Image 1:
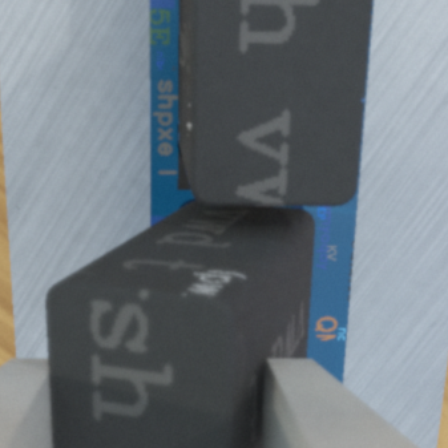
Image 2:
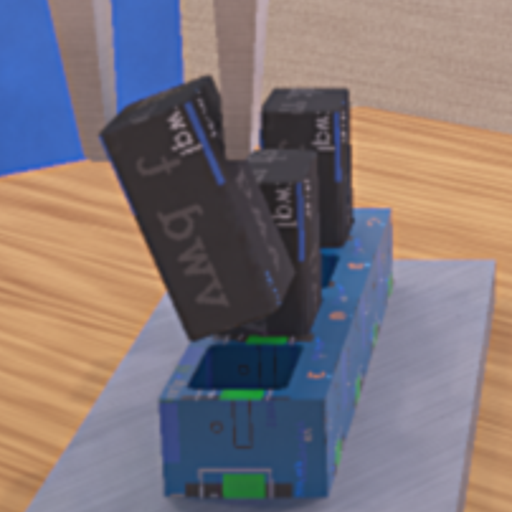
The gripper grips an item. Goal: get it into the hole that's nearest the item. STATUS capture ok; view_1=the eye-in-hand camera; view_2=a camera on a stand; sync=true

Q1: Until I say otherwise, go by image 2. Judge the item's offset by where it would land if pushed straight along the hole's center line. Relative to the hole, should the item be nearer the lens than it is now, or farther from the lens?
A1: Nearer

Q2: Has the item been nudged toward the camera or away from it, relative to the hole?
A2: Away from it

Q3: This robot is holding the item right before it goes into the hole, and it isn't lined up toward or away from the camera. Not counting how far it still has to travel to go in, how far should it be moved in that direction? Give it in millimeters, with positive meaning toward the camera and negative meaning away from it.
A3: +3 mm

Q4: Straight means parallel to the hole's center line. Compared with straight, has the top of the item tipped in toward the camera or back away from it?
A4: It has tipped 3 degrees back away from the camera.

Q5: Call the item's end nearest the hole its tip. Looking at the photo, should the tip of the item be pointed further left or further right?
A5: It should be pointed further left.

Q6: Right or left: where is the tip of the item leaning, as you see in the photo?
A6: right

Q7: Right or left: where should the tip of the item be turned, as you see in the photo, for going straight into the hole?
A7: left
